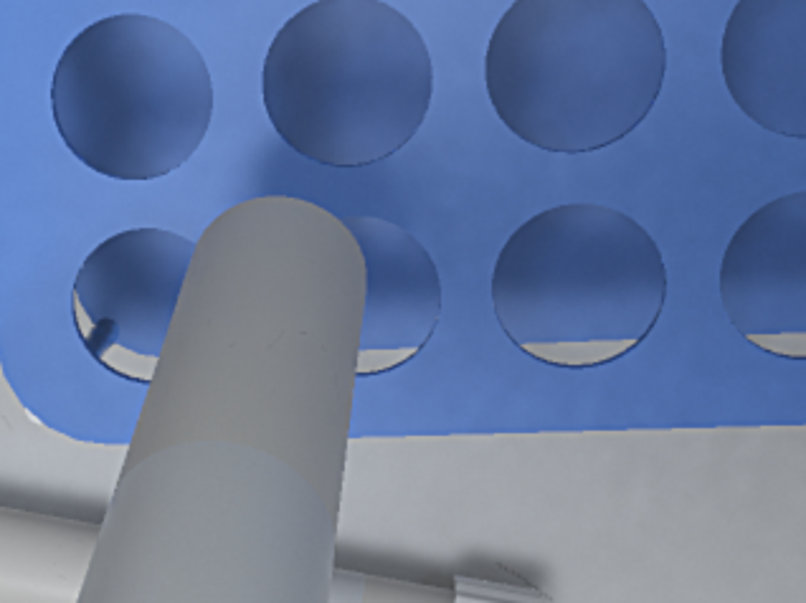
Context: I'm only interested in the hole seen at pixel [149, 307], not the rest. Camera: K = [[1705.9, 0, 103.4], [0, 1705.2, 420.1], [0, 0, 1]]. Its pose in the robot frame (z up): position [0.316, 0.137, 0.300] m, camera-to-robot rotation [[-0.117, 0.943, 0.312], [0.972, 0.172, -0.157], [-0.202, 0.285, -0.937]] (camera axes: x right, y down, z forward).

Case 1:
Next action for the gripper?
Swing the held part's tail end 14 degrees up in the image, pivoting on its tip. Move the held part 22.6 mm left and 13.2 mm down in the image. Then slide it straight in.

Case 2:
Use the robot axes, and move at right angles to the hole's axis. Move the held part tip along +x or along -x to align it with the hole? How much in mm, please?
+x, 15.7 mm

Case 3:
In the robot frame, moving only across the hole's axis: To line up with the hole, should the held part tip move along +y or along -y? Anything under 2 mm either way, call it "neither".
-y

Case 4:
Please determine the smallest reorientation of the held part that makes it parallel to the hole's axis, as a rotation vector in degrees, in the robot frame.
[2, -13, 0]

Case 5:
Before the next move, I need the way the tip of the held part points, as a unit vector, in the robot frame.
[-0.23, -0.04, -0.97]
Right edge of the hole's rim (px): [228, 310]
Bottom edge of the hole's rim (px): [148, 383]
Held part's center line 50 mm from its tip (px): [230, 489]
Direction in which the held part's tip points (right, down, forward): [0.18, -0.50, 0.84]
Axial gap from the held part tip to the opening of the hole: 34.9 mm
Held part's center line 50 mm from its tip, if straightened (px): [224, 379]
